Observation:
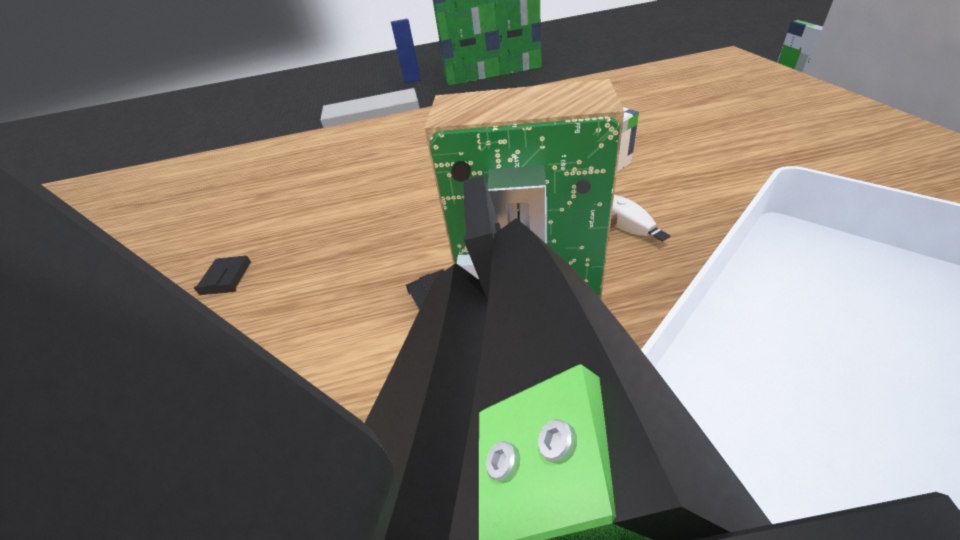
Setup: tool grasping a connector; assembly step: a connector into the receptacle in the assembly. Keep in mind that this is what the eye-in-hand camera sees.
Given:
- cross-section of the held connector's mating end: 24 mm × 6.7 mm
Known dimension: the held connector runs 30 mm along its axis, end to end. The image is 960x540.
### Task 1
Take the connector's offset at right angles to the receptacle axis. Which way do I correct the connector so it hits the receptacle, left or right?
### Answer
right
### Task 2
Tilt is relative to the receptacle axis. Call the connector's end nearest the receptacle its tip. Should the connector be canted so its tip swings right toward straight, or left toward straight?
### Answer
Right
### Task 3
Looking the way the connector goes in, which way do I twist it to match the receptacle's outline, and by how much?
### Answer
Clockwise, 9°
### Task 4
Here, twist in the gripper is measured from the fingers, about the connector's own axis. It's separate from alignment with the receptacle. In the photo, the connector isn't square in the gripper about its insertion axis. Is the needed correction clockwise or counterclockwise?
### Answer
Counterclockwise
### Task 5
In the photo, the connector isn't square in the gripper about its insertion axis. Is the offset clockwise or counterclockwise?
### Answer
Clockwise
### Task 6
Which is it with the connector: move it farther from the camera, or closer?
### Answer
Move it farther from the camera, 13 mm.
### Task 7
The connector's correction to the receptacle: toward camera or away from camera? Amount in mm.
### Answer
Away from camera, 13 mm.
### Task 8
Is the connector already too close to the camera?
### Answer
Yes
